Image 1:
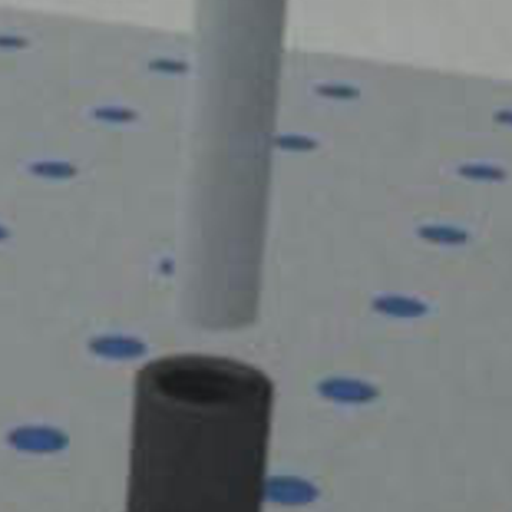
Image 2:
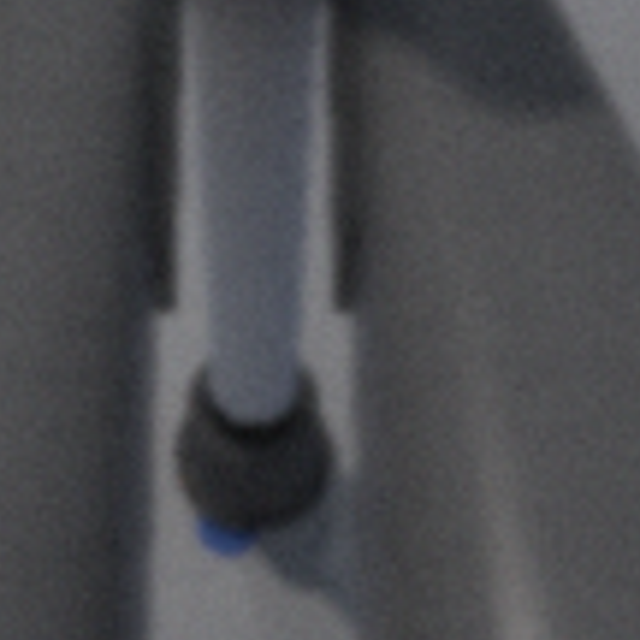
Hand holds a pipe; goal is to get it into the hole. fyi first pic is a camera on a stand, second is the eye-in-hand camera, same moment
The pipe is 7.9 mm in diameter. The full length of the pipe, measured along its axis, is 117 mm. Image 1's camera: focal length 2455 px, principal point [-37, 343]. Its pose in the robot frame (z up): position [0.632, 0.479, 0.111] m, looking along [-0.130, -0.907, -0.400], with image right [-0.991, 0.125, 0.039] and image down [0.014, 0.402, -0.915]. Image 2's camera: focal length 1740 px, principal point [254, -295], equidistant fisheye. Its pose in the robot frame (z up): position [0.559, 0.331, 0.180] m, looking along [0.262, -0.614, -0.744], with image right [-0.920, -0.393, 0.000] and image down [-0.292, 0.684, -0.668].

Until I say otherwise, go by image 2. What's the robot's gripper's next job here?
It's lined up and straight, so slide it straight in.
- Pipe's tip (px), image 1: [213, 312]
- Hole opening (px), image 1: [204, 382]
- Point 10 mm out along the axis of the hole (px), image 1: [213, 280]
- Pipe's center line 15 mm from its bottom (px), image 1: [227, 154]
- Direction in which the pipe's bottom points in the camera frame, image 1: [-0.04, 0.92, 0.40]
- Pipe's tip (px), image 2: [253, 381]
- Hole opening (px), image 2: [253, 401]
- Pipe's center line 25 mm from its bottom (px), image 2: [254, 276]
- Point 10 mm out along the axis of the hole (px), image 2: [253, 366]
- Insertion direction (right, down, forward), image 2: [0.00, 0.67, 0.74]
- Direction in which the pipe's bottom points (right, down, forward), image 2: [0.00, 0.67, 0.74]
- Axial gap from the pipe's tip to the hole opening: 7.0 mm
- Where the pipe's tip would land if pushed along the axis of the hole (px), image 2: [253, 406]
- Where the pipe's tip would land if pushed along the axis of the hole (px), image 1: [207, 383]
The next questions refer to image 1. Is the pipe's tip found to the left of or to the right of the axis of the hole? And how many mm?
0.3 mm right
